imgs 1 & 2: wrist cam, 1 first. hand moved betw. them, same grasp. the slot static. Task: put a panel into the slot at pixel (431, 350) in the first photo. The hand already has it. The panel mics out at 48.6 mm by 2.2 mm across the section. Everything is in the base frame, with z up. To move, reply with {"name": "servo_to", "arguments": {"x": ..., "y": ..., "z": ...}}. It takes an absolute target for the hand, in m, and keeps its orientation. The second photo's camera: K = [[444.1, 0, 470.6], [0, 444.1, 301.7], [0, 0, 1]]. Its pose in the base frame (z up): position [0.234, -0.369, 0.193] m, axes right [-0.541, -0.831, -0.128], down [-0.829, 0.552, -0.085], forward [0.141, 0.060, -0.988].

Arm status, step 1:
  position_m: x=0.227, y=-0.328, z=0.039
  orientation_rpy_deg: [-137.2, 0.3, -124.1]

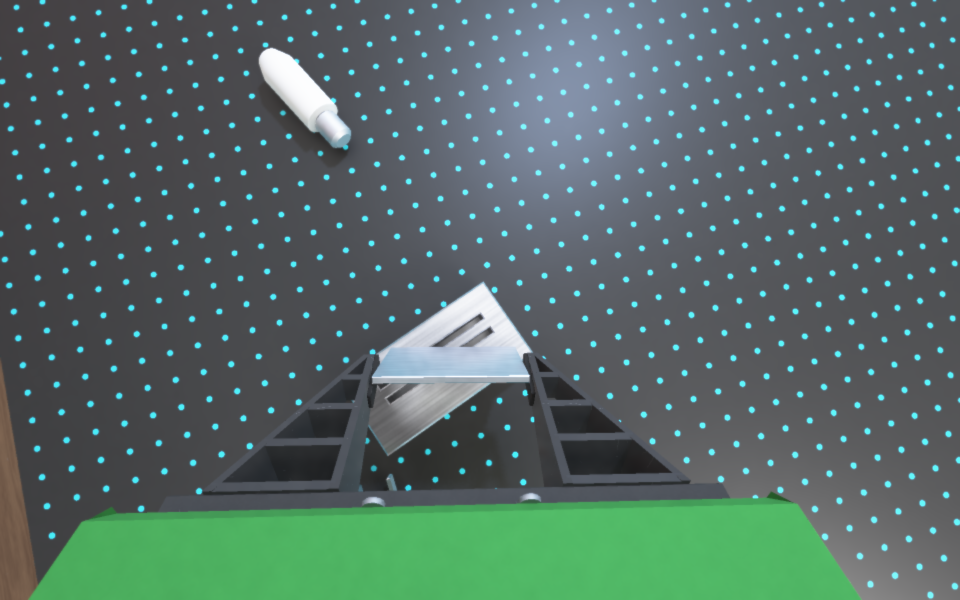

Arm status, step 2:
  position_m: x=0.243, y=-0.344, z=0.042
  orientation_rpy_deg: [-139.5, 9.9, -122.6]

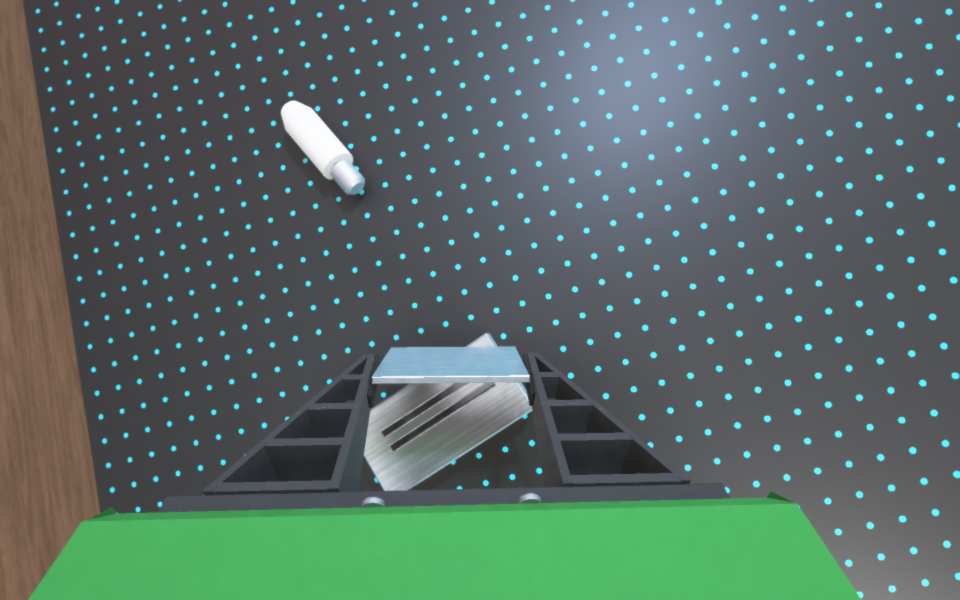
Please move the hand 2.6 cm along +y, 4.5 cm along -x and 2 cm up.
{"name": "servo_to", "arguments": {"x": 0.198, "y": -0.318, "z": 0.062}}
